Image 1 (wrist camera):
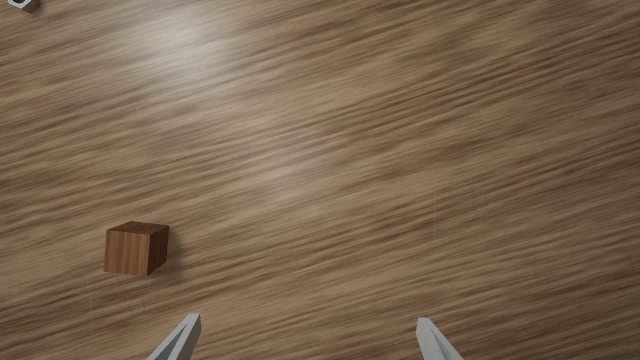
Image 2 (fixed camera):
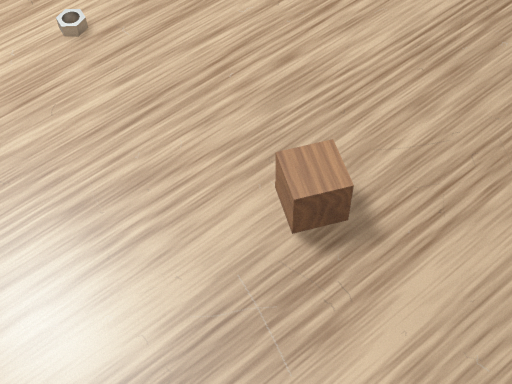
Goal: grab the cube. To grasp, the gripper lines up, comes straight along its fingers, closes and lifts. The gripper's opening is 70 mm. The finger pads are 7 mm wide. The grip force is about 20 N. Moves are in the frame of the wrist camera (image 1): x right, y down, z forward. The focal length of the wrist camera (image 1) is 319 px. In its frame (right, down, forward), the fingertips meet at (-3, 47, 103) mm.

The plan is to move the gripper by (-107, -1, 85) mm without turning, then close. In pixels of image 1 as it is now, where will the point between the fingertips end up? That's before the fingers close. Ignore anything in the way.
(132, 257)

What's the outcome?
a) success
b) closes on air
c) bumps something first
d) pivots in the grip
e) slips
a

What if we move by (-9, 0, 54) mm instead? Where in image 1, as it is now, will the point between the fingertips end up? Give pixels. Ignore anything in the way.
(294, 274)

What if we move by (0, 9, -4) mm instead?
(309, 357)

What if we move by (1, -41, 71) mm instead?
(316, 189)
